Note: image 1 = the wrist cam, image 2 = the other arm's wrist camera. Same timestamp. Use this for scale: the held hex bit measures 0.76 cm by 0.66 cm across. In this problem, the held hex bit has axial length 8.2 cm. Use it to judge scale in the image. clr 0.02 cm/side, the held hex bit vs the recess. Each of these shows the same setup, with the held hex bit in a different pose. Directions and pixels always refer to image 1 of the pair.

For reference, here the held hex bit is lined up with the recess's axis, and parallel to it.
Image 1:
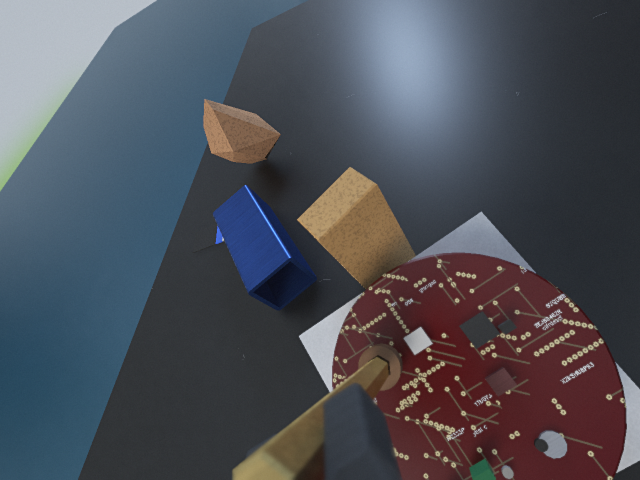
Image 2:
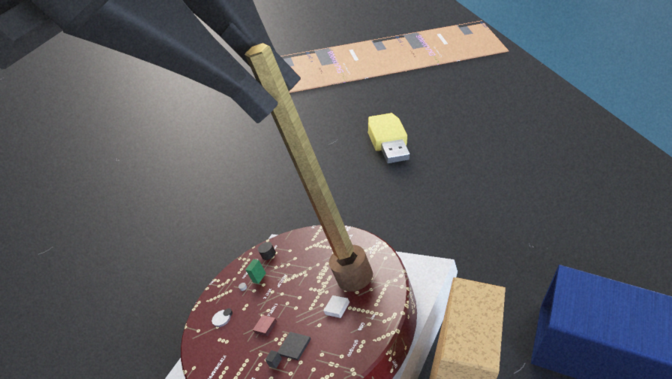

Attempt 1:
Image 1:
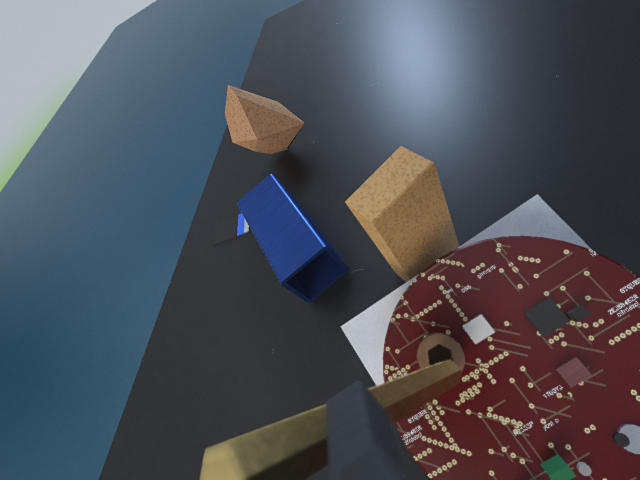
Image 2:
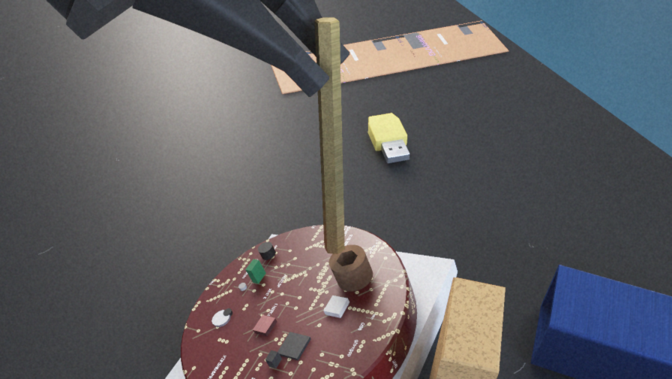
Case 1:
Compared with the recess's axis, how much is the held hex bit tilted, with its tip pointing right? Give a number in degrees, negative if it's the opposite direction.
19
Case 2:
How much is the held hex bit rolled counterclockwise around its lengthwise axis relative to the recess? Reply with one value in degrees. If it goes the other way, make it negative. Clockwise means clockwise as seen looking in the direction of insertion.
-13
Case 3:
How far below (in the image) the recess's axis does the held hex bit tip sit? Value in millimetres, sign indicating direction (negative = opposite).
4
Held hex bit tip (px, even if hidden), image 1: (449, 372)
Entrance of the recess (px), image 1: (440, 357)
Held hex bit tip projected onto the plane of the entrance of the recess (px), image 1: (448, 370)
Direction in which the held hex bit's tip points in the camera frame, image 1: [0.59, 0.17, 0.79]
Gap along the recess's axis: 3 mm
